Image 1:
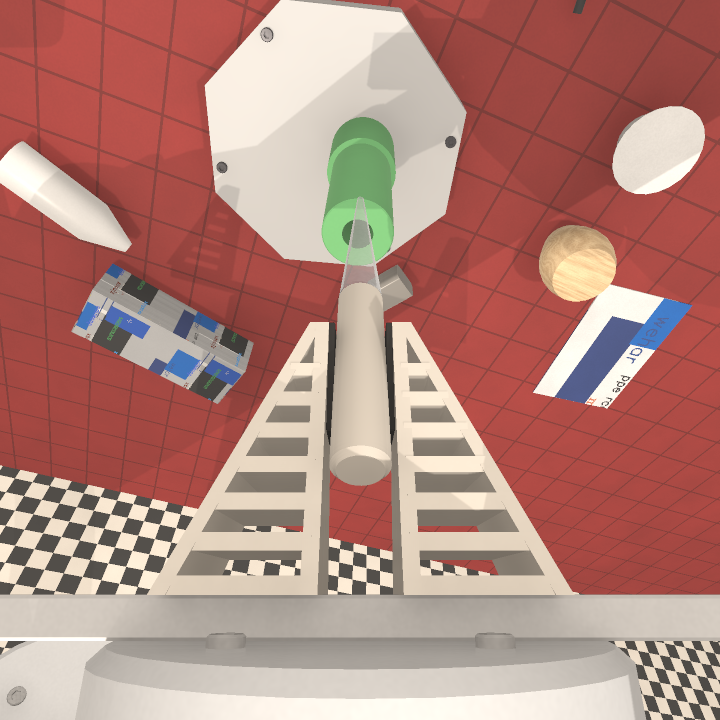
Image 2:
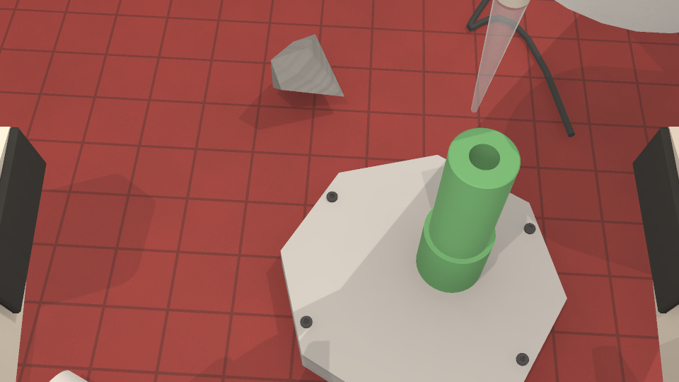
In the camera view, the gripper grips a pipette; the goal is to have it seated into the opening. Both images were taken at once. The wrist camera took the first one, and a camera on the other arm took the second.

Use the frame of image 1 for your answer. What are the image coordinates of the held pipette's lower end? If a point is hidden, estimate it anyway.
[360, 199]

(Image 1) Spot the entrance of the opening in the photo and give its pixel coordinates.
[357, 234]

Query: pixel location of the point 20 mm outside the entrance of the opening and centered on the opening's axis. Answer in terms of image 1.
[355, 266]

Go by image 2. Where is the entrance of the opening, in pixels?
[484, 156]

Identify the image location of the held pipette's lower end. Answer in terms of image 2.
[473, 110]

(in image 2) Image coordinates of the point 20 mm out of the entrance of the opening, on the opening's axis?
[496, 120]

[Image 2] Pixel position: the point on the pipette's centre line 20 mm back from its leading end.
[487, 70]

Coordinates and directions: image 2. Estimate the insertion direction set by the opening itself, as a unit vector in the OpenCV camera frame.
[-0.02, 0.50, 0.87]

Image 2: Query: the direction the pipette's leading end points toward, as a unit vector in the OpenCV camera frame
[-0.05, 0.50, 0.87]

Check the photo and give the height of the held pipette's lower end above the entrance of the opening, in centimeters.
0.63

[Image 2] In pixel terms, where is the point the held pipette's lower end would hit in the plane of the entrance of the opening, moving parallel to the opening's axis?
[470, 121]

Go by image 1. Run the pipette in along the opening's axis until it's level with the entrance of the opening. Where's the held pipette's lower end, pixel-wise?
[361, 191]

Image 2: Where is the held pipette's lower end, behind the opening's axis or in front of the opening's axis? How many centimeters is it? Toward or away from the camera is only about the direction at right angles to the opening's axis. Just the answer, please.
1.19 cm behind

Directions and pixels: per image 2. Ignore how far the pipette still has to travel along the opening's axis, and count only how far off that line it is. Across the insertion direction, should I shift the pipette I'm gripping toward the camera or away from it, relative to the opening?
I should shift it toward the camera.

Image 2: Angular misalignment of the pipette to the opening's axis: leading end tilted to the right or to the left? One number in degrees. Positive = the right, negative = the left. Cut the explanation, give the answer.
-2

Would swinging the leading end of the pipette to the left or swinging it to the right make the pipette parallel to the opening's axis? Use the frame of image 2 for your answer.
Right

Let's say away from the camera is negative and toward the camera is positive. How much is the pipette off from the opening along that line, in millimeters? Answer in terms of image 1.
+14.1 mm

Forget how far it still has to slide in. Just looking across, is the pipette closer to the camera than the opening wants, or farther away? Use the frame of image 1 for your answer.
closer
